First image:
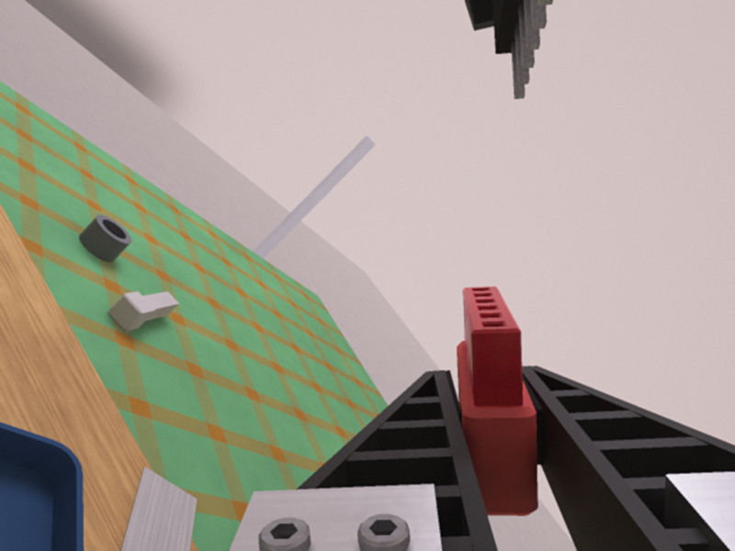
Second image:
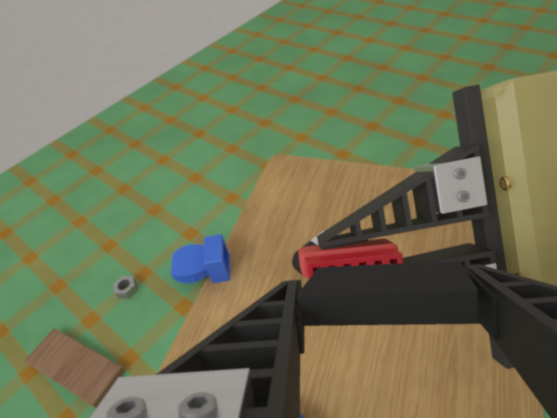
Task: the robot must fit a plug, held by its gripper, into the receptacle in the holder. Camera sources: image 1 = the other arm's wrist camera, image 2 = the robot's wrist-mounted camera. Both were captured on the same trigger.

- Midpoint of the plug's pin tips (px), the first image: [530, 56]
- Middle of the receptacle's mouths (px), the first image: [486, 304]
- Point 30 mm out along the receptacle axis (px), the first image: [479, 95]
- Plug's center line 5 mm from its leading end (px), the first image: [528, 21]
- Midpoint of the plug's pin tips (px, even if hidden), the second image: [387, 268]
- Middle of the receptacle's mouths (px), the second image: [355, 267]
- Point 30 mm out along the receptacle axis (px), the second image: [377, 291]
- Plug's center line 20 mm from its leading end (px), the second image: [385, 290]
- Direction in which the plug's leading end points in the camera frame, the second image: [0.26, -0.10, 0.96]
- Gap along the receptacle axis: 34.1 mm
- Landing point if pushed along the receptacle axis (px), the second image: [360, 245]
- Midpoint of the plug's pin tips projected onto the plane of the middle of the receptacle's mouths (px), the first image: [536, 305]
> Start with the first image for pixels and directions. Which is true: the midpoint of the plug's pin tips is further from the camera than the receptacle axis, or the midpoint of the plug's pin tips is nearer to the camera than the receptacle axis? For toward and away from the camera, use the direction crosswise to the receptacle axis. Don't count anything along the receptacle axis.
Nearer
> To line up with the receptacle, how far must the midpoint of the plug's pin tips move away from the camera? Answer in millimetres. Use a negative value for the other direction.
1.5
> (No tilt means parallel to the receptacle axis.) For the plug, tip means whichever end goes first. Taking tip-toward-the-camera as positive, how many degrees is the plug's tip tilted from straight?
16 degrees
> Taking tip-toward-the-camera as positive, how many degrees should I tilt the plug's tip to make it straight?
-16 degrees
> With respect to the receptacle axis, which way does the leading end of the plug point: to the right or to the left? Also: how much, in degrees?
1° right
